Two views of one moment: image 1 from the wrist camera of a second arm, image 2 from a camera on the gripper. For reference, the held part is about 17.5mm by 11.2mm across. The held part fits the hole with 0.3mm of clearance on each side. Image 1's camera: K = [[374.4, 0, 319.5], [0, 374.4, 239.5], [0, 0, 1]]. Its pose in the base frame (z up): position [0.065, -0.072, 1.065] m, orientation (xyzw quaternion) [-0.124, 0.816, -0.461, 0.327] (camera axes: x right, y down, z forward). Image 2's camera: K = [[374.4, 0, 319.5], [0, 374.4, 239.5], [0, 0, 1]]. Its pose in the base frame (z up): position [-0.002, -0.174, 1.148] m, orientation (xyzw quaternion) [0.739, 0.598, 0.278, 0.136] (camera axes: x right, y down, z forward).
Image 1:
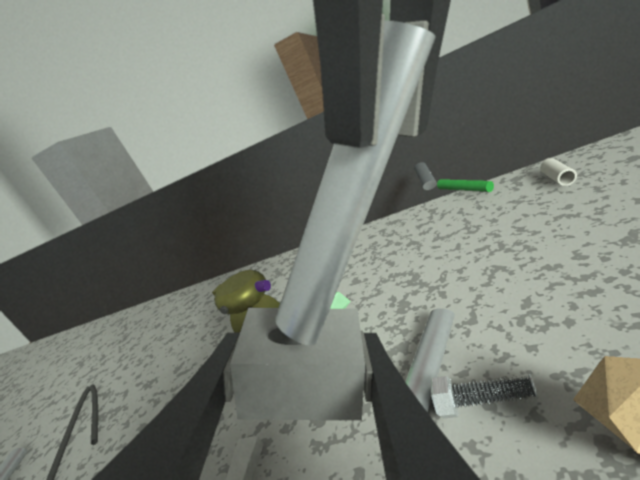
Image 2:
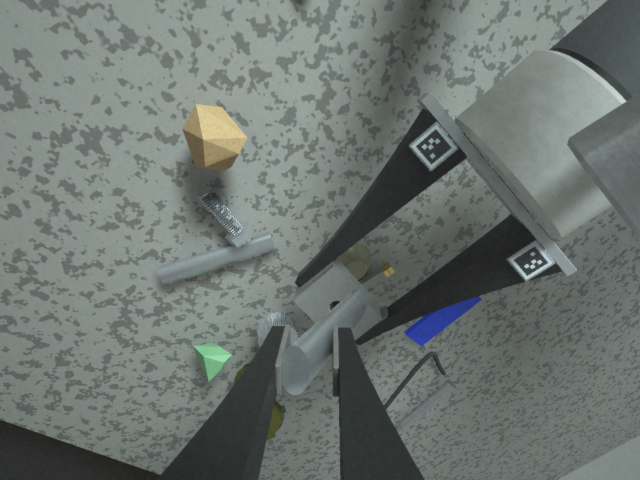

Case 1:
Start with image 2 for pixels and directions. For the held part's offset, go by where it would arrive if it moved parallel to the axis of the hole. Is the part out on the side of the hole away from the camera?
No
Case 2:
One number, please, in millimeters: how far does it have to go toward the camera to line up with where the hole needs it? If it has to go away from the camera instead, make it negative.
-10 mm
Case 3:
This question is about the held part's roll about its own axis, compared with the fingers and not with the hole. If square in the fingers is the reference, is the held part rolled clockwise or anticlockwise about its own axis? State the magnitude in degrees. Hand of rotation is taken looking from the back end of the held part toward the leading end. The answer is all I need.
clockwise, 1.5 degrees
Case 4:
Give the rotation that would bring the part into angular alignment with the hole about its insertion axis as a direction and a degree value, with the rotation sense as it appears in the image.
anticlockwise 43.0 deg
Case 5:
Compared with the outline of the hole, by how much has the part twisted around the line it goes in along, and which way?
Clockwise, 43.0°.
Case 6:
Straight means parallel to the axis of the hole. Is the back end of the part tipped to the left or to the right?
left
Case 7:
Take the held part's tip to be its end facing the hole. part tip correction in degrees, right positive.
-15.9
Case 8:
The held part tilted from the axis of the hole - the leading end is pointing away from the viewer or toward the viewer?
away
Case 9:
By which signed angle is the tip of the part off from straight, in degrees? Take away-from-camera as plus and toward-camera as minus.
+11.8°
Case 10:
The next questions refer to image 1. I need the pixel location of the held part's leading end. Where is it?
(296, 329)
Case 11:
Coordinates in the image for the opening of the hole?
(291, 333)
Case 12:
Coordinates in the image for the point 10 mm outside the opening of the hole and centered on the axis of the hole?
(291, 311)
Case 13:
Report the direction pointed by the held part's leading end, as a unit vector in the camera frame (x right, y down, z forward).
[-0.32, 0.90, 0.29]
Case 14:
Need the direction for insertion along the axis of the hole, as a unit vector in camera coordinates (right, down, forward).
[0.00, 0.91, 0.41]
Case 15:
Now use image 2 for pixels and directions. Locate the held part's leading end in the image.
(356, 305)
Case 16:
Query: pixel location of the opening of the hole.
(341, 313)
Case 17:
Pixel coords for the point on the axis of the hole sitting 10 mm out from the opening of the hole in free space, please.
(342, 320)
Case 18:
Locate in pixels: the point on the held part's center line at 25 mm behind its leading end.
(345, 316)
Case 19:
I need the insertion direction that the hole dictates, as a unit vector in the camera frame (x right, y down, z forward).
[0.03, -0.26, 0.97]
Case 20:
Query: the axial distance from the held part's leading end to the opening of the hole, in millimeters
13 mm
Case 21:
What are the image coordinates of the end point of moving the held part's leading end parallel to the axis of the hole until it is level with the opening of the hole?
(355, 296)
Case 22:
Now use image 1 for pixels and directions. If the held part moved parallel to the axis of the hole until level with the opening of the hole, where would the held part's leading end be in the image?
(297, 359)
